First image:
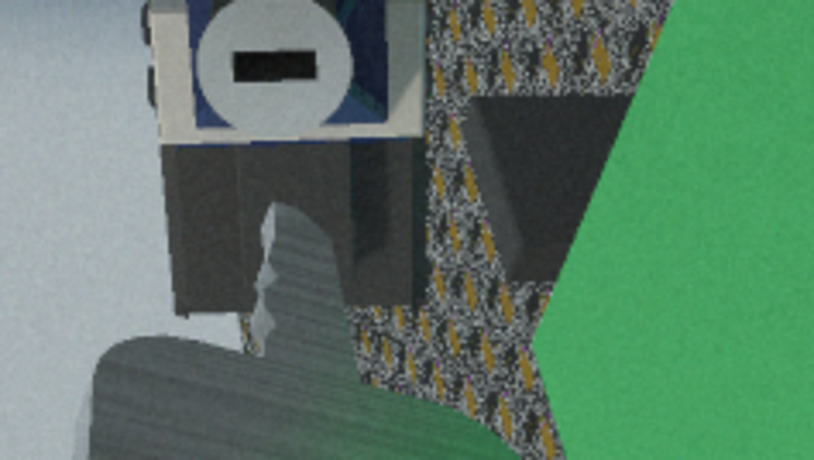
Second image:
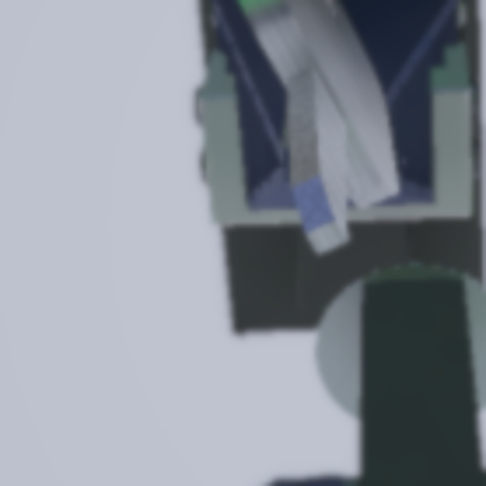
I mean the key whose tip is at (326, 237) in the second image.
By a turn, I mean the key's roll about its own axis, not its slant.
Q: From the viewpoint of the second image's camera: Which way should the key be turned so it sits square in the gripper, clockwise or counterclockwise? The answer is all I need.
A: clockwise
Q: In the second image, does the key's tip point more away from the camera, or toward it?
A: toward
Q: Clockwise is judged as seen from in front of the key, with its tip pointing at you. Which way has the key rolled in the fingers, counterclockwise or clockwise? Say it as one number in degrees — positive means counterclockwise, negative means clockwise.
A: +23
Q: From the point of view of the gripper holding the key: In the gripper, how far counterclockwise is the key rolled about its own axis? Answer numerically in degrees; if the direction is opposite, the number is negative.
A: -23
